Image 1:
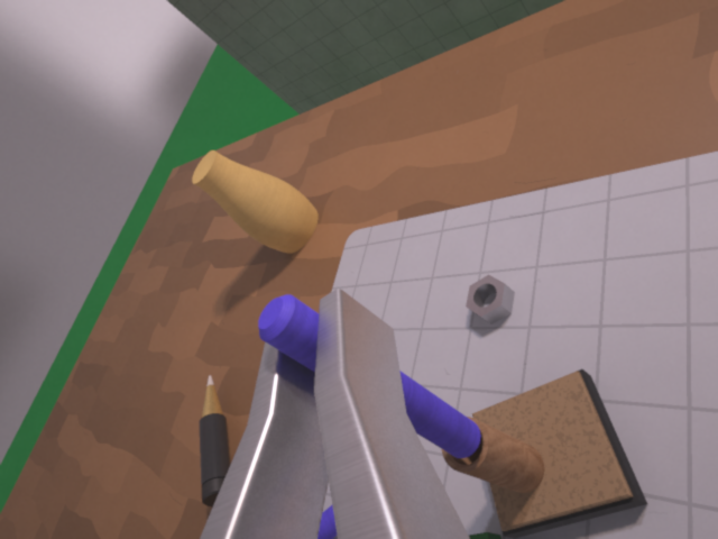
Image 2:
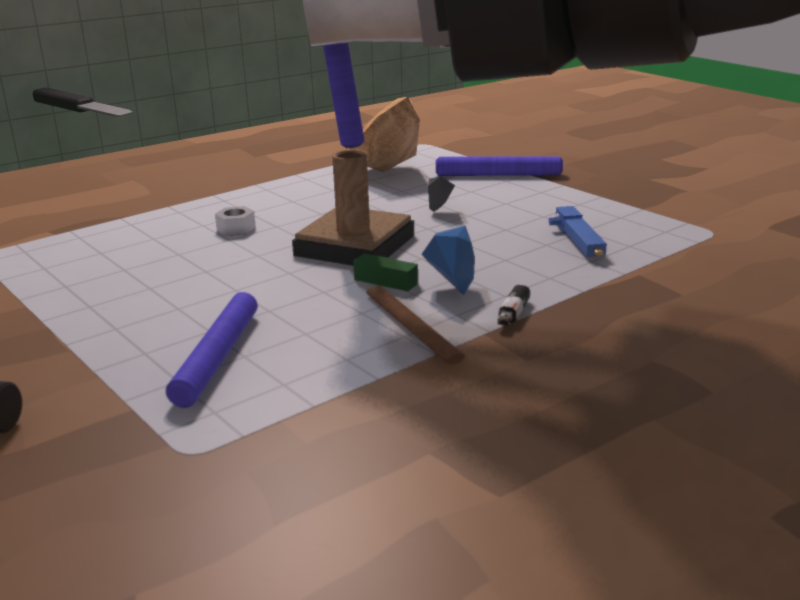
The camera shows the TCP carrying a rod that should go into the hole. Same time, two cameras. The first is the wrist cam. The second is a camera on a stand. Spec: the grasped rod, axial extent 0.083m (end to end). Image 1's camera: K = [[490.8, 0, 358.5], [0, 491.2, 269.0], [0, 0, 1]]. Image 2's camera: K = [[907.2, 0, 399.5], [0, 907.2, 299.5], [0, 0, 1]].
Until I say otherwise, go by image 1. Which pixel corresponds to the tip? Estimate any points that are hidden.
(466,440)

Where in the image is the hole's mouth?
(463,443)

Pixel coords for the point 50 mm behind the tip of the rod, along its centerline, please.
(363,373)

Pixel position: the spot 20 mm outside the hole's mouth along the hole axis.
(428,429)

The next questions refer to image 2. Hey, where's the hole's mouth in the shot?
(349,154)

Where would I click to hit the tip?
(353,146)

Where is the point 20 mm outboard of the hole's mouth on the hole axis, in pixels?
(347,115)

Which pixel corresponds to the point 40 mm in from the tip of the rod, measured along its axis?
(339,66)

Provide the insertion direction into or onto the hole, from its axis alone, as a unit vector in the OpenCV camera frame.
[0.03, 0.90, 0.43]

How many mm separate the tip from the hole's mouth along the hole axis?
3.4 mm

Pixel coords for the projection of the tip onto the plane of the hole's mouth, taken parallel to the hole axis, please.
(353,152)

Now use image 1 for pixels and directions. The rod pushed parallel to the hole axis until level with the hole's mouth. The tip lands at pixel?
(472,443)

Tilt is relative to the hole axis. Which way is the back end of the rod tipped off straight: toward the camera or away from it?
The back end is tipped away from the camera.

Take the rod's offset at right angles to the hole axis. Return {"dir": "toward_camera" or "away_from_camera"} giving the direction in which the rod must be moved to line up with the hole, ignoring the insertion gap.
{"dir": "away_from_camera"}

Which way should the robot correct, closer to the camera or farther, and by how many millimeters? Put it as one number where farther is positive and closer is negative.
+2.9 mm

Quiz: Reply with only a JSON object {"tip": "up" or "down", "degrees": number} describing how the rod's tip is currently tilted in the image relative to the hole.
{"tip": "down", "degrees": 7}

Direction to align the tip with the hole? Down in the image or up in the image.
Down

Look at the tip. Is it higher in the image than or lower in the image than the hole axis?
Higher

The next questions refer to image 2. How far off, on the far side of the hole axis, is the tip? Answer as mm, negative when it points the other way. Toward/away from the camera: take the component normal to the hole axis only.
2.3

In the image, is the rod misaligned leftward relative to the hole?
No

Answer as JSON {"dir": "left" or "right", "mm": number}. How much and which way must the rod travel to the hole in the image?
{"dir": "left", "mm": 2.1}
